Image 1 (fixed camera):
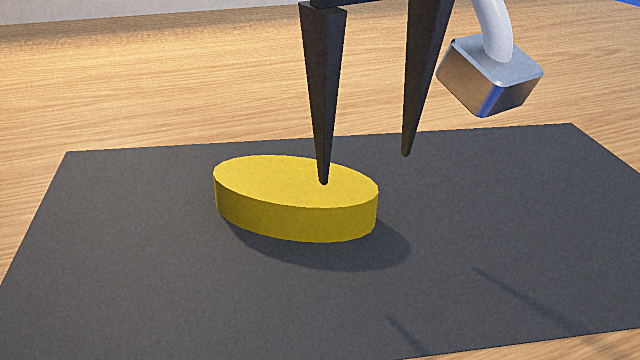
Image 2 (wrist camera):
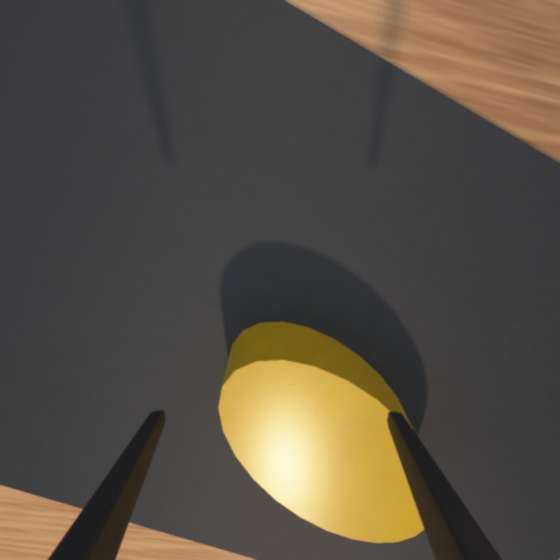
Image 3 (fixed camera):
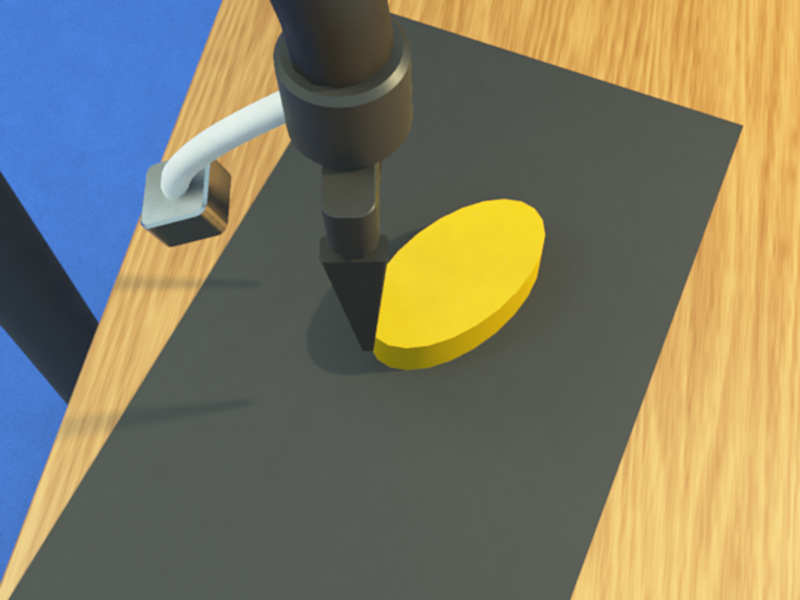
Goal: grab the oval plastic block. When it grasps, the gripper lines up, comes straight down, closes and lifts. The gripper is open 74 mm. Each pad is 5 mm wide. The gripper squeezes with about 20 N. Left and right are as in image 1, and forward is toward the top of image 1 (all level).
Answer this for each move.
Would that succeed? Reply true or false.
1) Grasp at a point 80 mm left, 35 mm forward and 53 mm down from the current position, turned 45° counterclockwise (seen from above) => true
